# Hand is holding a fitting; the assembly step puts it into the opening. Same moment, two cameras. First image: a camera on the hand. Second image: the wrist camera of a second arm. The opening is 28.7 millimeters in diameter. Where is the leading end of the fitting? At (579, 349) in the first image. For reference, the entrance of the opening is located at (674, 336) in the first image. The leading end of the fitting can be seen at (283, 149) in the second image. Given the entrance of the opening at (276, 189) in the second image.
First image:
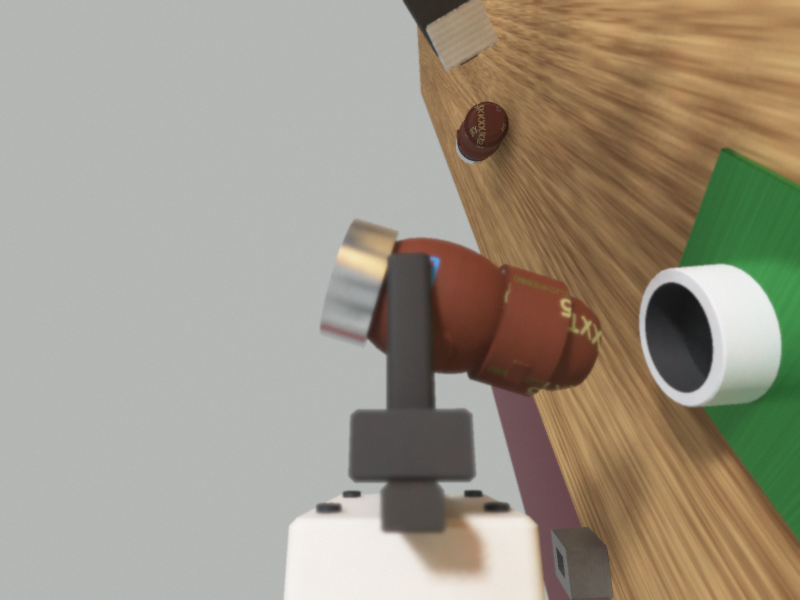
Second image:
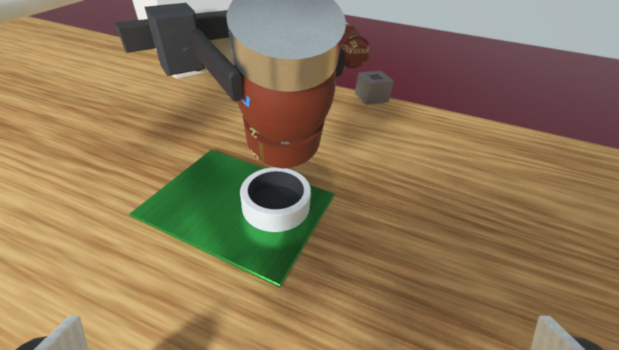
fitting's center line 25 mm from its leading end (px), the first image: (491, 323)
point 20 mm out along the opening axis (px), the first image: (597, 343)
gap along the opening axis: 23.2 mm
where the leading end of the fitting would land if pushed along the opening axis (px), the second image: (283, 185)
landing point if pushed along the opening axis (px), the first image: (666, 342)
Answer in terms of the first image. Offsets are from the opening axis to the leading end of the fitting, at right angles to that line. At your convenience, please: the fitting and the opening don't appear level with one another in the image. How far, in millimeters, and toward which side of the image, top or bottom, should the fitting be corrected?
Toward the top, 1.3 mm
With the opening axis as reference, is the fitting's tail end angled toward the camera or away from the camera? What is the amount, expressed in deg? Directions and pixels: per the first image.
6 degrees toward
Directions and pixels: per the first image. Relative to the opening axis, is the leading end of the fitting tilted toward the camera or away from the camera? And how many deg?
6 degrees away
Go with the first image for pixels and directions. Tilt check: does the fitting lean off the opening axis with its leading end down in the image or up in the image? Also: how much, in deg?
21 degrees down
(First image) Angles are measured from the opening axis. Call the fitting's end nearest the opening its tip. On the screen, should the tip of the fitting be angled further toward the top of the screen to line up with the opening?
Yes
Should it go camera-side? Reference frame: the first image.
Yes.
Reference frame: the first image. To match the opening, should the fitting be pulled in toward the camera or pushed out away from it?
Pulled in
